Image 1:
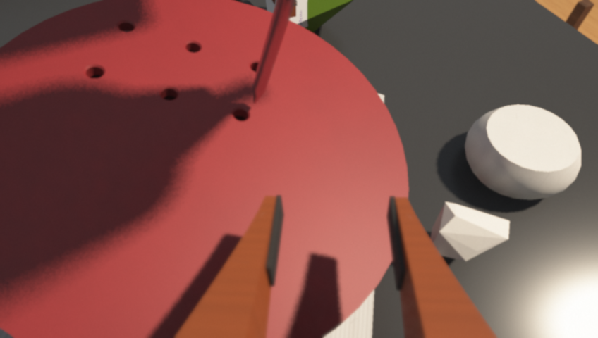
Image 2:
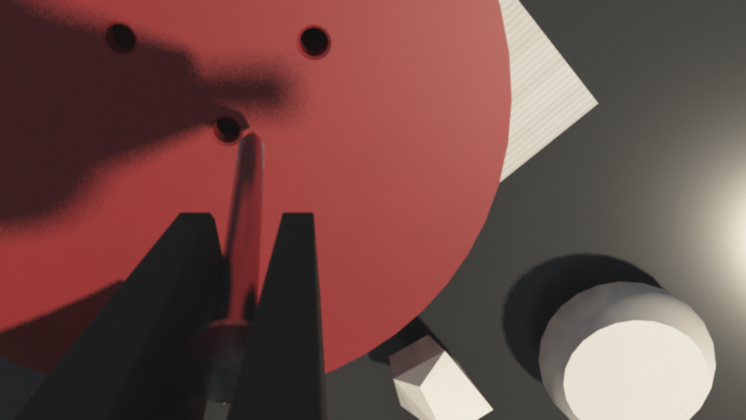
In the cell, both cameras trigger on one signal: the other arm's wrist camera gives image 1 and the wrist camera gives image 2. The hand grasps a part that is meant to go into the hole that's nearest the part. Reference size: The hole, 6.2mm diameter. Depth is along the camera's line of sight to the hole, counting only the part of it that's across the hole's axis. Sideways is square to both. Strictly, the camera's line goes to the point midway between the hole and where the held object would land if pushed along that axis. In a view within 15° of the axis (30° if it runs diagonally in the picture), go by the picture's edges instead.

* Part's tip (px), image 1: [254, 102]
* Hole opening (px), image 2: [226, 131]
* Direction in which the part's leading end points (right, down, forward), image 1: [-0.30, 0.54, 0.78]

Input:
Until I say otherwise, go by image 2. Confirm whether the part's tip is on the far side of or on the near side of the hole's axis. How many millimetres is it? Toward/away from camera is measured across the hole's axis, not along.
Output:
Near side, 3.3 mm

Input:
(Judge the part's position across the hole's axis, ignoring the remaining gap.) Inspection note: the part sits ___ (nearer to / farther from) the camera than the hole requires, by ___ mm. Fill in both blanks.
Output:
Nearer to, 3.3 mm

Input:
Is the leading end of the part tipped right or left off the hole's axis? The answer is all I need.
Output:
Left

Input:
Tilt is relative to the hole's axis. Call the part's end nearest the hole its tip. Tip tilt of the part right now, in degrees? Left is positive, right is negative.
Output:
+4°
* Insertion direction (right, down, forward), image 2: [-0.06, -0.49, 0.87]
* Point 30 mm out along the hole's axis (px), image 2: [200, 191]
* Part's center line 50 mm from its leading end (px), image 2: [241, 254]
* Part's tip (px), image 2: [252, 132]
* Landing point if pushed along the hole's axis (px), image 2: [254, 128]
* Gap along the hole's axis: 3.0 mm
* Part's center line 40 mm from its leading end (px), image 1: [281, 16]
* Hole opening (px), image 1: [241, 114]
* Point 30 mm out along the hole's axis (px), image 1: [251, 56]
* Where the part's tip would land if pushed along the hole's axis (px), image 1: [253, 107]
